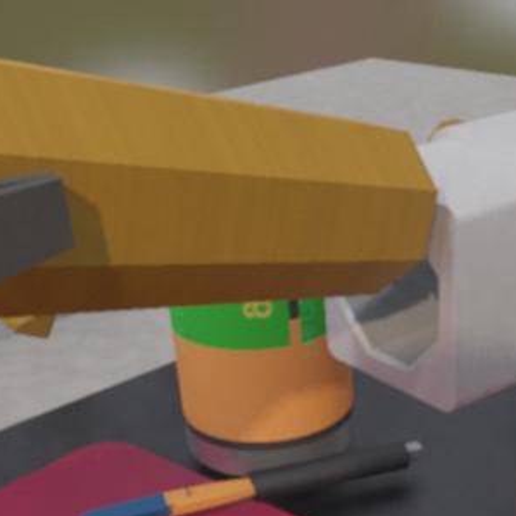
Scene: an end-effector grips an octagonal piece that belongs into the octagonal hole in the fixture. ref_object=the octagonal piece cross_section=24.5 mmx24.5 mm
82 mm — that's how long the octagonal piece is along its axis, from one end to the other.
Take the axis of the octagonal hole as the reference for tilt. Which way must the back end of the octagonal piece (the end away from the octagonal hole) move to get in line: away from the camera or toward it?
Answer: Away from the camera
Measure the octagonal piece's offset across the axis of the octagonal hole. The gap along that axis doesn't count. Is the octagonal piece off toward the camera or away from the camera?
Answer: toward the camera
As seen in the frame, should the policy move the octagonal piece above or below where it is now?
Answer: Below
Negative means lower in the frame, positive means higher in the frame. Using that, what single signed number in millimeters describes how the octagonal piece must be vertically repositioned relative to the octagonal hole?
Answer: -13.3 mm
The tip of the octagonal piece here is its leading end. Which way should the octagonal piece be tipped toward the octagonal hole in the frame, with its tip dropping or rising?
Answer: rising
